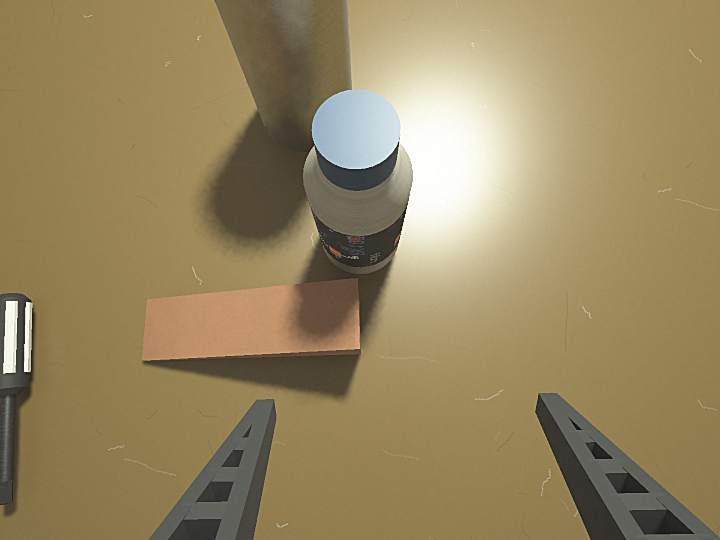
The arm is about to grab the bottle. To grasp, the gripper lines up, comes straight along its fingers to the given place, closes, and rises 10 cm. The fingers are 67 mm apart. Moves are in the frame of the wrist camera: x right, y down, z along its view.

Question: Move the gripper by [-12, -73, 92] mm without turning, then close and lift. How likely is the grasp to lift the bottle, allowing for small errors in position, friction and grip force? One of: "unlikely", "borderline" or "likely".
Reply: likely

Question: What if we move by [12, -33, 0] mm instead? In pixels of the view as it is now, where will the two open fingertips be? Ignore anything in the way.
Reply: [323, 280] and [584, 273]

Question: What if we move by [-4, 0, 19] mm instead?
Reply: [273, 389] and [497, 383]
